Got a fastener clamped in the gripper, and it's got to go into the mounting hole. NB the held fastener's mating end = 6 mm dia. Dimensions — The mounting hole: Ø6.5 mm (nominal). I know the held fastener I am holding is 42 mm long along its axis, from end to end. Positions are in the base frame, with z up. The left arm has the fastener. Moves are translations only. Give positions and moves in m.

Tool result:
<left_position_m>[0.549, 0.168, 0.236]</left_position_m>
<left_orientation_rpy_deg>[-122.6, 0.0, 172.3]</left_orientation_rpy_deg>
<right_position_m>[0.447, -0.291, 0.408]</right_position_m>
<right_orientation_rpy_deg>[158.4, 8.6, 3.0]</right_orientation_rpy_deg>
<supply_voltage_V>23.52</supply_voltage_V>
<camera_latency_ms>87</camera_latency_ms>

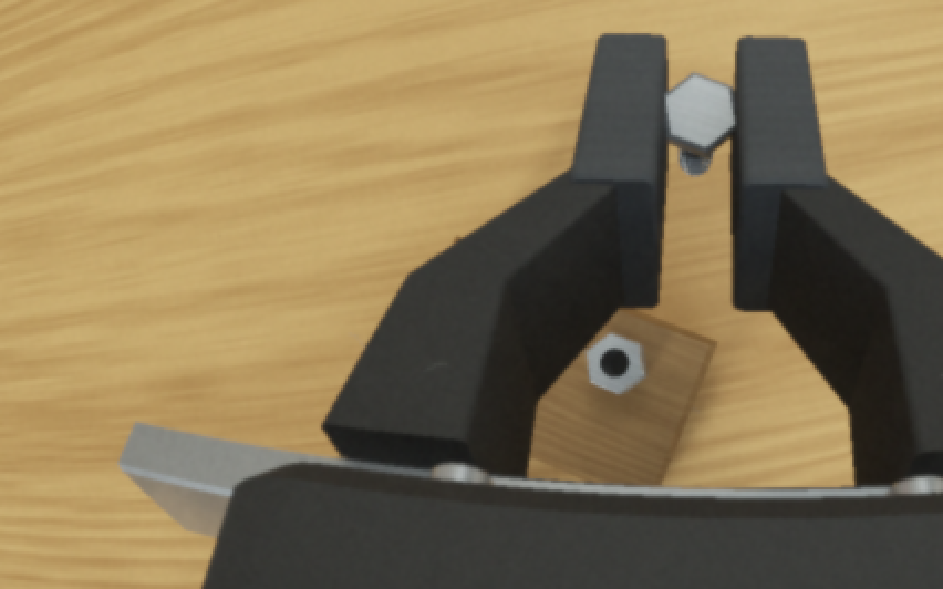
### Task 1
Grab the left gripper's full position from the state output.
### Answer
[0.549, 0.168, 0.236]
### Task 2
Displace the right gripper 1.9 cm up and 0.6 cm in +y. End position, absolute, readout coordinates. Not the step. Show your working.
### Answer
Now at [0.447, -0.291, 0.408]
Move by [0.000, 0.006, 0.019]
x: 0.447 + 0.000 = 0.447
y: -0.291 + 0.006 = -0.285
z: 0.408 + 0.019 = 0.427
Final answer: [0.447, -0.285, 0.427]
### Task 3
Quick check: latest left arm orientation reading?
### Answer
[-122.6, 0.0, 172.3]
